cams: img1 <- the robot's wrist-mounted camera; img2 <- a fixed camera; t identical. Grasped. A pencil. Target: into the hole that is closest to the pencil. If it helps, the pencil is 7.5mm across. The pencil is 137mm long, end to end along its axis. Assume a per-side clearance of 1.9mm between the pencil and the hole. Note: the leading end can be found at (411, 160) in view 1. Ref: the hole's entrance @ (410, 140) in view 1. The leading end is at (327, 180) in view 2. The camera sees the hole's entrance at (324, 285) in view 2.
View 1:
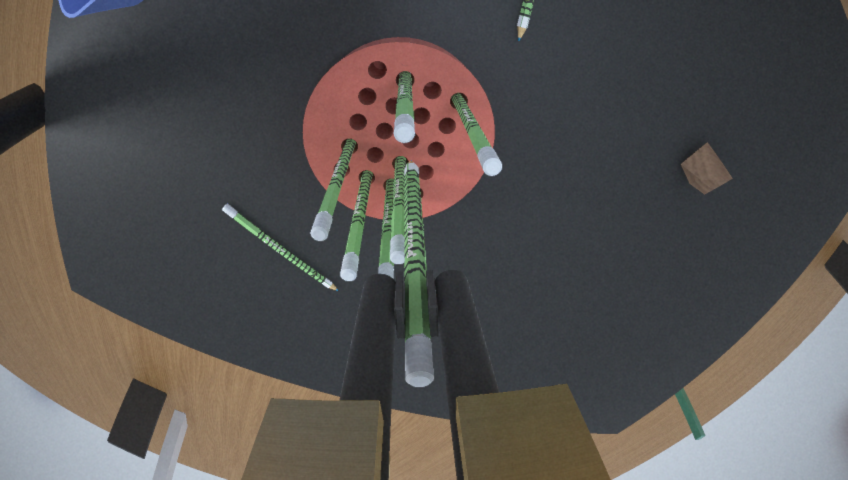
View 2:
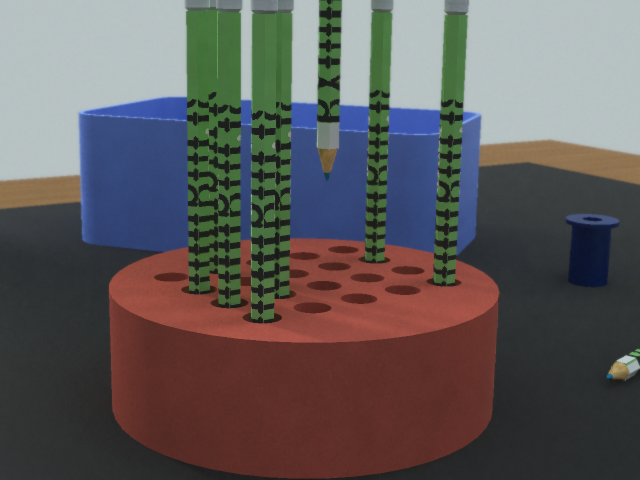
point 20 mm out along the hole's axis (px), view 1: (411, 152)
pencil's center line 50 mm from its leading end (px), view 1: (412, 206)
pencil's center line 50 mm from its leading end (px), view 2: (330, 17)
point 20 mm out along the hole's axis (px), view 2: (325, 224)
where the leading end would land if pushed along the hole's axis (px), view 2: (324, 285)
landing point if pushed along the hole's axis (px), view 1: (410, 139)
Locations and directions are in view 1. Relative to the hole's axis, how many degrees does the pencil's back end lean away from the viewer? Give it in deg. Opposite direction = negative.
0
